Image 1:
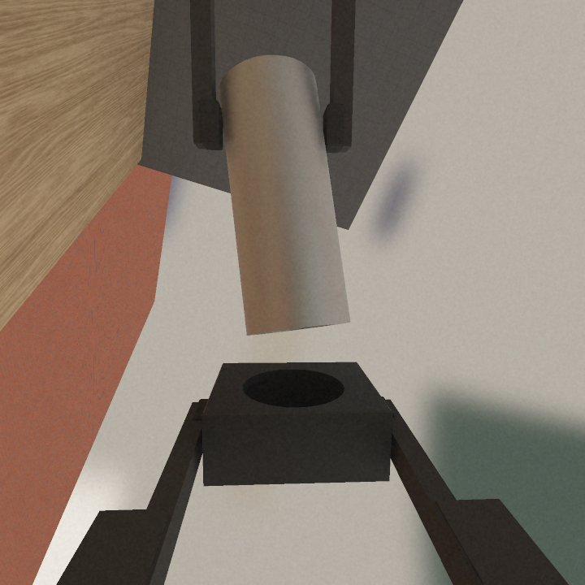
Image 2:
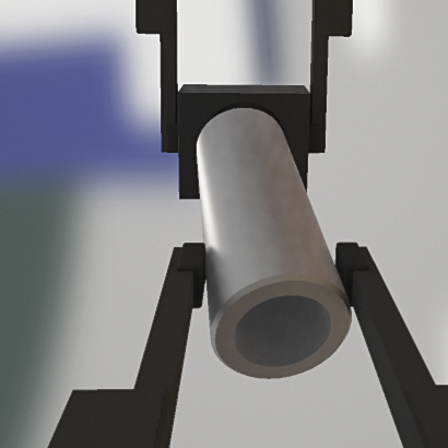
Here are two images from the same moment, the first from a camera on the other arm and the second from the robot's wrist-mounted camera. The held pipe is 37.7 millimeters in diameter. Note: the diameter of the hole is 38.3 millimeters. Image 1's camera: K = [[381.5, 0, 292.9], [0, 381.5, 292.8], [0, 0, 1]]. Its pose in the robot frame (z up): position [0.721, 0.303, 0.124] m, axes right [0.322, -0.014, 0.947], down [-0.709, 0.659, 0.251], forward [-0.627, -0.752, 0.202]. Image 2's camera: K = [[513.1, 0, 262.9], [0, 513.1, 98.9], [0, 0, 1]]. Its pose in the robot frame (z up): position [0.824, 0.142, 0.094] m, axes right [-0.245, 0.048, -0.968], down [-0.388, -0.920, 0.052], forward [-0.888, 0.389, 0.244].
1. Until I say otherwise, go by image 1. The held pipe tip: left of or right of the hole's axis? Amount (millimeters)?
right, 1.7 mm

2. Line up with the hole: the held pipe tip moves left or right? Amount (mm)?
left, 1.7 mm

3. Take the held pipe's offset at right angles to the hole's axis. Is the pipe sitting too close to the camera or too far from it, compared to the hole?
Too close

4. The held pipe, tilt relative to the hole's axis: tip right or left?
right

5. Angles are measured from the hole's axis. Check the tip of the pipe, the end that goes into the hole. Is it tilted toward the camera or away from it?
Toward the camera

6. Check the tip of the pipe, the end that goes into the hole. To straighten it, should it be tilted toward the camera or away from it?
Away from it

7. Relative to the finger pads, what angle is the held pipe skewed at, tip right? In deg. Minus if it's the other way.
7

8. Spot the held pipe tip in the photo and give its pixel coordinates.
(298, 329)

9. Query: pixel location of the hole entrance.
(293, 385)

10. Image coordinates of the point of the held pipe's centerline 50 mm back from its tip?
(281, 196)

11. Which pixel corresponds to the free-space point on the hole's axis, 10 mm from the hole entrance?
(293, 360)

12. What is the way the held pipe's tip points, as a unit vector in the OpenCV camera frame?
[0.13, 0.99, -0.11]

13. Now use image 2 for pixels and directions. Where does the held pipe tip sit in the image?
(241, 147)

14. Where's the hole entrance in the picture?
(244, 141)

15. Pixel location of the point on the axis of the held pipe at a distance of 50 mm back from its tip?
(258, 223)

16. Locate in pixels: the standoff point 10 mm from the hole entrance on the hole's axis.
(244, 147)

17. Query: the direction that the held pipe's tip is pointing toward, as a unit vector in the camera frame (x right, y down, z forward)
[-0.15, -0.42, 0.89]

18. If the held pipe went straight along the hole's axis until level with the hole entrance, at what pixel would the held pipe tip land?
(241, 134)

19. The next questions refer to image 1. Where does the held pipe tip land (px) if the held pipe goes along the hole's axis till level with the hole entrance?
(297, 389)
